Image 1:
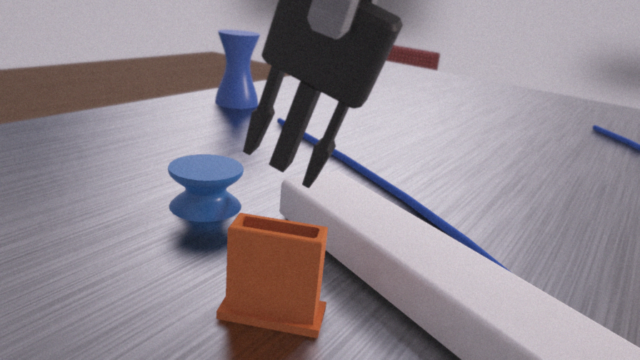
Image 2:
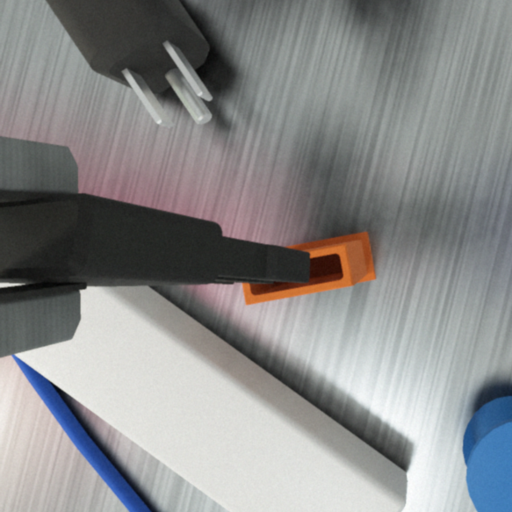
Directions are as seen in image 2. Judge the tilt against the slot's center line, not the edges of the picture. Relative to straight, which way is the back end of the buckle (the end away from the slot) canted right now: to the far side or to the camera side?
Far side
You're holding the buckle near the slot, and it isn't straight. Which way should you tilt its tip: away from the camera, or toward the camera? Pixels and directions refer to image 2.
away
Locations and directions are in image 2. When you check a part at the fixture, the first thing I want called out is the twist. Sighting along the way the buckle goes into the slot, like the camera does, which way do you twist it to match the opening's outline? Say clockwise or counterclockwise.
counterclockwise
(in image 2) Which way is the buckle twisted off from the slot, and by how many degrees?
Clockwise, 9°
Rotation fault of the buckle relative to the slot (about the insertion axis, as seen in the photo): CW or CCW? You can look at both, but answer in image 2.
CW
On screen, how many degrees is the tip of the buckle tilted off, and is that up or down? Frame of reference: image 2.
15°, down
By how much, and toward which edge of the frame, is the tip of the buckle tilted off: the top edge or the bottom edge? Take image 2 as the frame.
15° toward the bottom edge
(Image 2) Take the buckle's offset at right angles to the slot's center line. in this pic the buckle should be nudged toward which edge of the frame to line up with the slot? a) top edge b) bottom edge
b
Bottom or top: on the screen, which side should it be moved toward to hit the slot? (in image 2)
bottom
